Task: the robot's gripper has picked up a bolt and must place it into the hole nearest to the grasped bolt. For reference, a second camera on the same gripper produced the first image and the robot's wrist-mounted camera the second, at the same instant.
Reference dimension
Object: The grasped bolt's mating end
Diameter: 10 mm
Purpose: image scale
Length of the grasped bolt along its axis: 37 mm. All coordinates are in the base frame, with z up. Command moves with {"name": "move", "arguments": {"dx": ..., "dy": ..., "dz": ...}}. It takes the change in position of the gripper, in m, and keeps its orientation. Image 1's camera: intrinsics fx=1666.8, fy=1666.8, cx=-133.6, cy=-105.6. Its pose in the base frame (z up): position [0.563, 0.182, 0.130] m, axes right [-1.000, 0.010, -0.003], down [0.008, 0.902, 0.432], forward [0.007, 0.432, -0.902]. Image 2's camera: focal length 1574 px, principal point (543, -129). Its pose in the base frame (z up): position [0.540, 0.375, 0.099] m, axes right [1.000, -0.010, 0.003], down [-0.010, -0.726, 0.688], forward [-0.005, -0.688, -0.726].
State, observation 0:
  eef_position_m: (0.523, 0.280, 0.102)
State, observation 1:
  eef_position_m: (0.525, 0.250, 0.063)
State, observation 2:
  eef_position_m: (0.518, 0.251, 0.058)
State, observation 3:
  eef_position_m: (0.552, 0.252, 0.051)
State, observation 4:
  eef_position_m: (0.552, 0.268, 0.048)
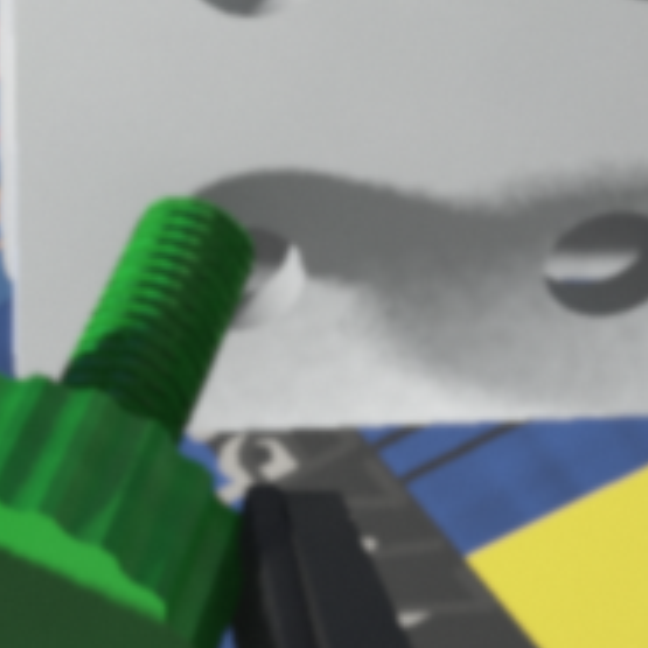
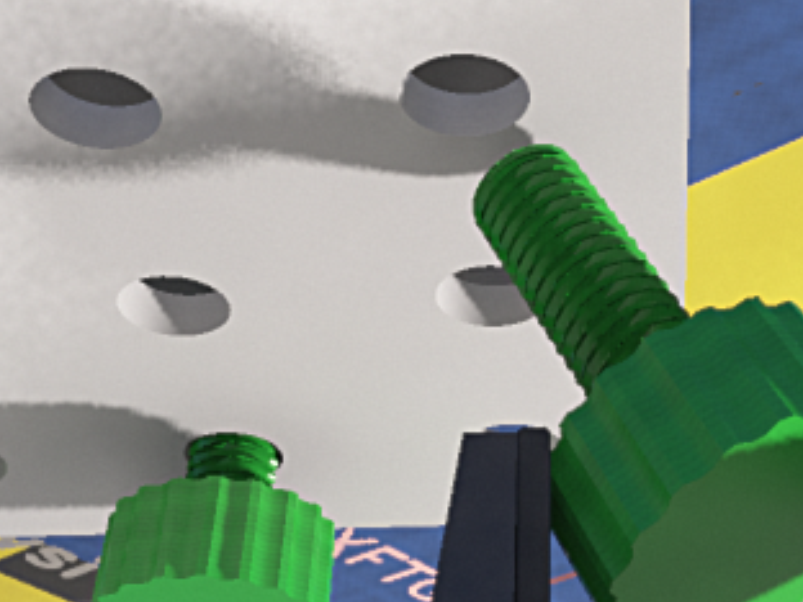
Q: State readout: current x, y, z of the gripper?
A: (0.552, 0.268, 0.048)
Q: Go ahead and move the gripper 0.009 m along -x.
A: {"name": "move", "arguments": {"dx": -0.009, "dy": 0.000, "dz": 0.000}}
